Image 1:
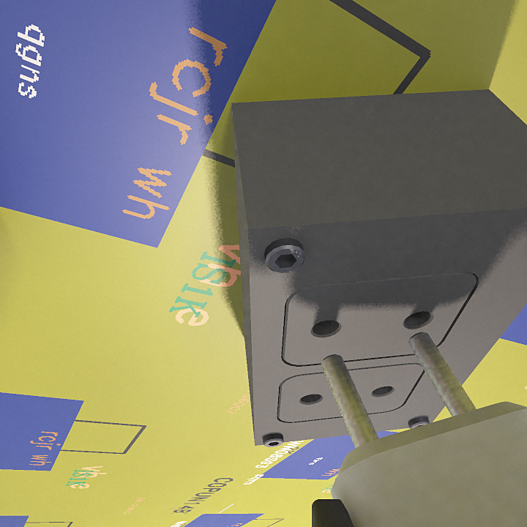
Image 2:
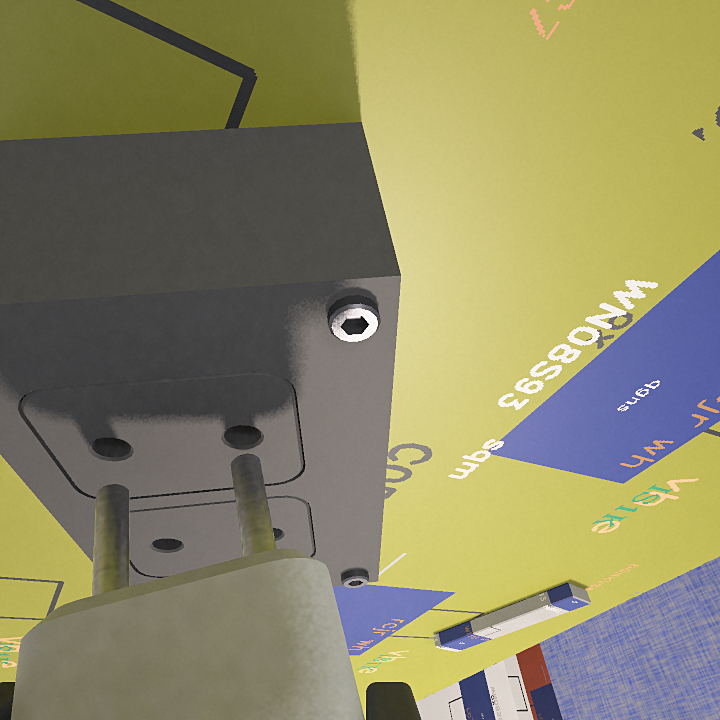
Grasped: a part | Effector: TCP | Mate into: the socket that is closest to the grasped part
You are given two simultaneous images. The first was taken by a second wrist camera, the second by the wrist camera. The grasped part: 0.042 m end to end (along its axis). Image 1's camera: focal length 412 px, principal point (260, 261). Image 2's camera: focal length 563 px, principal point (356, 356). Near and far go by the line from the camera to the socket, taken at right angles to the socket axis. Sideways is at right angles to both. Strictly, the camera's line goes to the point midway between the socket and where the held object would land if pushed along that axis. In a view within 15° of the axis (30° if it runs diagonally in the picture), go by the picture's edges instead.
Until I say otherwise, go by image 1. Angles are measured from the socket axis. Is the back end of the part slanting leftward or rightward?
It slants rightward.
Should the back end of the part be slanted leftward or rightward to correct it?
It should be slanted leftward.
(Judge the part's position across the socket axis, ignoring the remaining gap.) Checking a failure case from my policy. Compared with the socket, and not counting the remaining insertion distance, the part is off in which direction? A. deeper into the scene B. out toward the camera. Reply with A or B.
A
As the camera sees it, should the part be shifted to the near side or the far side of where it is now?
the near side
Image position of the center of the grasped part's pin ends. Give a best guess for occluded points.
(374, 347)
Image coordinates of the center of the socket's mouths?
(372, 324)
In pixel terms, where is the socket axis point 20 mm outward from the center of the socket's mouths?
(407, 424)
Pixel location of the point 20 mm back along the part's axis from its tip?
(427, 447)
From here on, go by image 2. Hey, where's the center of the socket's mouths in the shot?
(177, 443)
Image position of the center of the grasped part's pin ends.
(180, 475)
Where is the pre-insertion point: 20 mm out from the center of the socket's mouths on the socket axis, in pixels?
(160, 579)
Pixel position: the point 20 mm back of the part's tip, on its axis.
(190, 612)
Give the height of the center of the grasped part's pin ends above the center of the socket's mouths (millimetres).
3
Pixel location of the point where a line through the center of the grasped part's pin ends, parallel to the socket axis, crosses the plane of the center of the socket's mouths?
(182, 455)
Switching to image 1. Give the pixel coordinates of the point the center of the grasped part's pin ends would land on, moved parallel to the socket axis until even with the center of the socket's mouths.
(369, 333)
